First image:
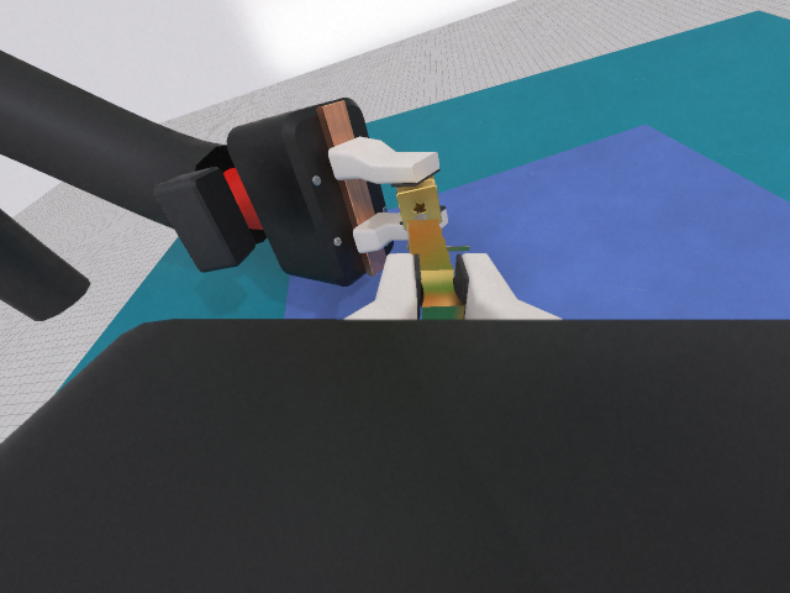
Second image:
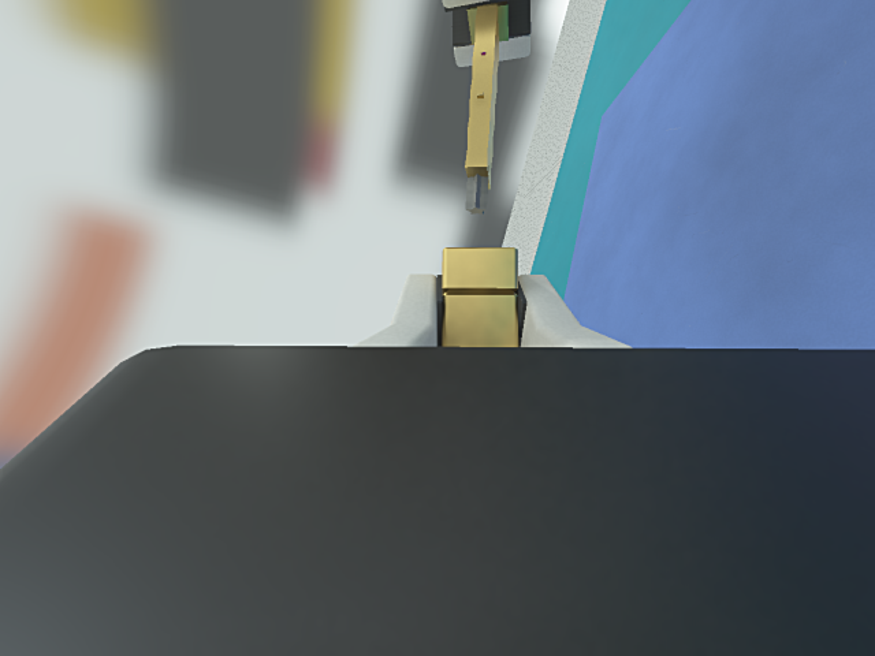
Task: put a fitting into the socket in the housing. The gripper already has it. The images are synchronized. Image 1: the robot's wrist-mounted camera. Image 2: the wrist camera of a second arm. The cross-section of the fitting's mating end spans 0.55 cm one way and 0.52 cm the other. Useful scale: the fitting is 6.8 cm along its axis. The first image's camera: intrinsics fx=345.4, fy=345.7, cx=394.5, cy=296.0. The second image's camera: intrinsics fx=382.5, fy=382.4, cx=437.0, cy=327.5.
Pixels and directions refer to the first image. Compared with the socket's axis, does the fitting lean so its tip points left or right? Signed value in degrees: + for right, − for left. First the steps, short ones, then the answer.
Tip at [420, 217]
50 mm back along its center line: [434, 283]
If it were straight, that would be at [429, 274]
The difference has a component of 4.1 px right
At about 3.34 px/mm, that's 4.1 / 3.34 = 1.2 mm
Its back end leans asin(1.2 / 50) = 1° that way, so its tip points left
Answer: -1
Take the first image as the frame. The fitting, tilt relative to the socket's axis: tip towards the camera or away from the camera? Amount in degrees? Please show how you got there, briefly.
Tip at [420, 217]
50 mm back along its center line: [434, 283]
If it were straight, that would be at [429, 274]
The difference has a component of 9.4 px away from the camera
At about 2.88 px/mm, that's 9.4 / 2.88 = 3.3 mm
Its back end leans asin(3.3 / 50) = 4° that way, so its tip points towards the camera
Answer: 4° towards
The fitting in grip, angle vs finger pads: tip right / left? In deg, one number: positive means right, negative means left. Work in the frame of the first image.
-2
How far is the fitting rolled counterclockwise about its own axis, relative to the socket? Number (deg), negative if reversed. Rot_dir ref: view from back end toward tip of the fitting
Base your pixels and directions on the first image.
-12
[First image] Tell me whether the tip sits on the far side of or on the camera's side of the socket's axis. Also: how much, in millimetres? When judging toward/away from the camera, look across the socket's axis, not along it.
0.2 mm to the camera's side
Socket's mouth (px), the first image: [419, 208]
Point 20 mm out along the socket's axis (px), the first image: [422, 224]
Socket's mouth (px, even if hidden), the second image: [476, 256]
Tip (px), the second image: [476, 211]
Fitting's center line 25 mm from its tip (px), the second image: [482, 118]
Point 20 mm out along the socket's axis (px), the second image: [476, 179]
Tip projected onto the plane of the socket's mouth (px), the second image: [476, 256]
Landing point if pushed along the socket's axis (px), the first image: [419, 208]
